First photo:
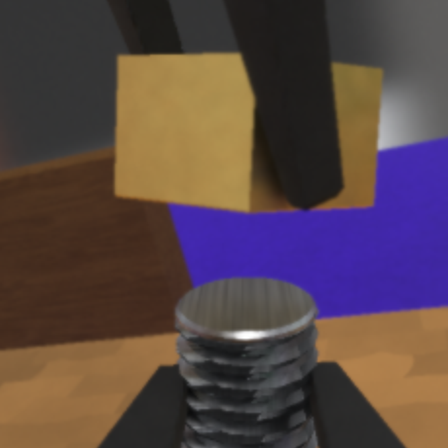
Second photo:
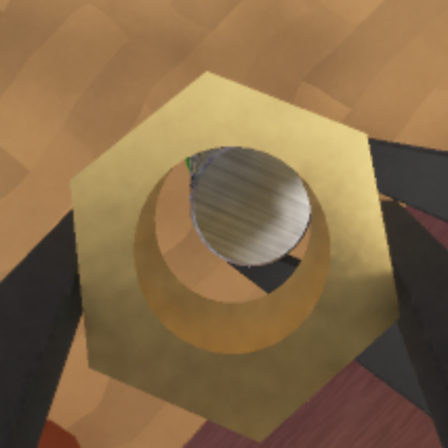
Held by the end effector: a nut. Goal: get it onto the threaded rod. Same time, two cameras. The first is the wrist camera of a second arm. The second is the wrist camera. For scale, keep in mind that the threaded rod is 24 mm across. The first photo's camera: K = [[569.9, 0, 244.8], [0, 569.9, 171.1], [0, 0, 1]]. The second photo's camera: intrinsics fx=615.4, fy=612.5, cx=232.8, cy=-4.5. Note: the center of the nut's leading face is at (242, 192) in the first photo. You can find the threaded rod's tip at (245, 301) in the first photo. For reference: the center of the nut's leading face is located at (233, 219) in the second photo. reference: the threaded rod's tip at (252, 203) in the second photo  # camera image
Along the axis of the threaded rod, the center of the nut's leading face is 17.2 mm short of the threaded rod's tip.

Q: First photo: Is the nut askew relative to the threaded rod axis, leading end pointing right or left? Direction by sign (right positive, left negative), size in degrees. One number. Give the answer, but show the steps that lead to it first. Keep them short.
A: Leading end at (242, 192)
10 mm back along its center line: (245, 132)
If it were straight, that would be at (241, 133)
The difference has a component of 4.1 px right
At about 6.06 px/mm, that's 4.1 / 6.06 = 0.7 mm
Its rear end leans asin(0.7 / 10) = 4° that way, so its leading end points left
Answer: -4

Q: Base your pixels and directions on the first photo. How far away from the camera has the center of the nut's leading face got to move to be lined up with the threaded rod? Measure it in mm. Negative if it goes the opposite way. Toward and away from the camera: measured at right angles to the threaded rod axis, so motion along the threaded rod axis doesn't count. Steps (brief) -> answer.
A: The first photo: leading end at (242, 192), threaded rod at (245, 301)
The second photo: leading end at (233, 219), threaded rod at (252, 203)
Let g be the gap along the axis, d the offset away from the first photo's camera, and s the offset to the right in the first photo
s ≈ -0.1 mm
In the first photo it looks 17.8 mm out along the axis: 0.92 g + 0.4 d = 17.8
In the second photo it looks 1.0 mm out along the axis: 0.26 g - 0.67 d - 0.69 s = 1.0
Solving: g = 17.1 mm, d = 5.2 mm
Answer: -5.2

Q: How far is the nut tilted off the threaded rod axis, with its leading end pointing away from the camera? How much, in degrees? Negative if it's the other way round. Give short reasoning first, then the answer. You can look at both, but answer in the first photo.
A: If it were straight, the nut would be seen about 77° from end-on
It's seen about 83° from end-on
Its rear end leans 83 - 77 = 6° farther from the camera, so its leading end points closer to the camera
Answer: -6

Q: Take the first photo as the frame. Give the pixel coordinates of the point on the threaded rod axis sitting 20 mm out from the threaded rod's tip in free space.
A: (243, 182)

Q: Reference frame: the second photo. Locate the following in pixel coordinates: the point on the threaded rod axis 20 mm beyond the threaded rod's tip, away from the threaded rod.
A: (265, 236)

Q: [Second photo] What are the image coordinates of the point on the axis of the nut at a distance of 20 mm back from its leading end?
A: (232, 246)

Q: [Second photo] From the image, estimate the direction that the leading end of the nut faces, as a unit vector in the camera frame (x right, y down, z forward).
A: [0.01, 0.19, 0.98]

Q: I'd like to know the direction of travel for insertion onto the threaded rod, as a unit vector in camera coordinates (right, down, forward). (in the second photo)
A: [-0.06, 0.08, 0.99]

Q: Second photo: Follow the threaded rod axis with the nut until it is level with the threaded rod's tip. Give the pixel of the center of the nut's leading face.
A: (227, 193)

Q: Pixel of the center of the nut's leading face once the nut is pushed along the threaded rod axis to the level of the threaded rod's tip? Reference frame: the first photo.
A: (245, 289)
